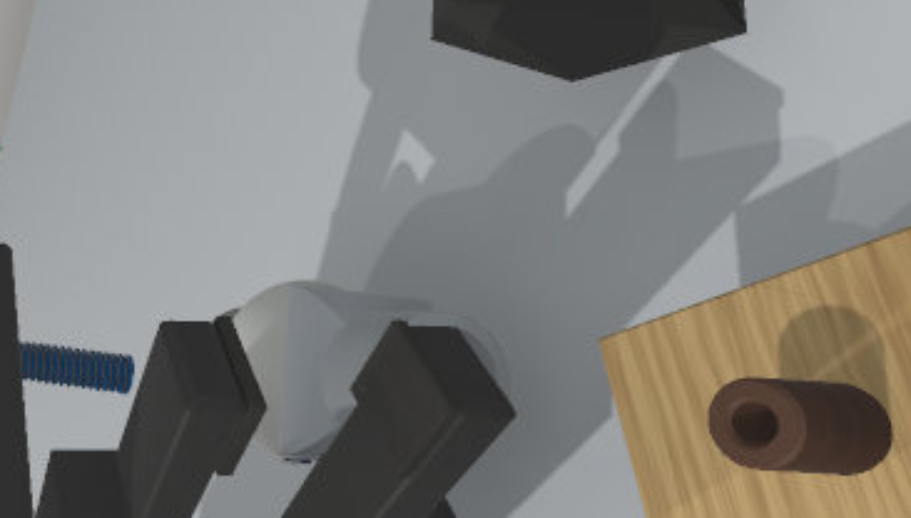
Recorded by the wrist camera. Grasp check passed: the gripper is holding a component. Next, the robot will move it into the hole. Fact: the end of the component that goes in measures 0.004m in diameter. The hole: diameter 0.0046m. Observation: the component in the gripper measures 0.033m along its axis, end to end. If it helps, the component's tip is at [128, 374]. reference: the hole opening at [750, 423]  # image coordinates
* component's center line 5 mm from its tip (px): [78, 368]
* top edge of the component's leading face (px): [130, 355]
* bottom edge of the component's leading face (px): [126, 394]
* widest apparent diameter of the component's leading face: 39 px
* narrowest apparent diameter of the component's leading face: 11 px
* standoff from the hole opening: 67 mm
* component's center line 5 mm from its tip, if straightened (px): [77, 371]
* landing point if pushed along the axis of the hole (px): [795, 414]
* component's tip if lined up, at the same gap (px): [117, 385]

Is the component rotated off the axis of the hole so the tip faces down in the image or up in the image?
down

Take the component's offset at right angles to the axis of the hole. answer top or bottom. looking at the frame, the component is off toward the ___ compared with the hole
top

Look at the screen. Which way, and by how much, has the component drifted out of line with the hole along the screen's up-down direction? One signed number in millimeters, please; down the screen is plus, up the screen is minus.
-1 mm

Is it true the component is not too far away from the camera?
Yes
